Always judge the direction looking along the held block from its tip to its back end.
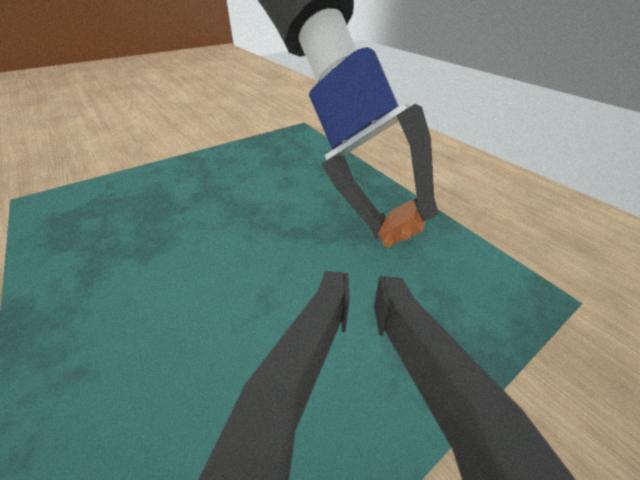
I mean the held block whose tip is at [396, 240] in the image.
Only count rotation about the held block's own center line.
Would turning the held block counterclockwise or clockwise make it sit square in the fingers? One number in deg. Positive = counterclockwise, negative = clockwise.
-4
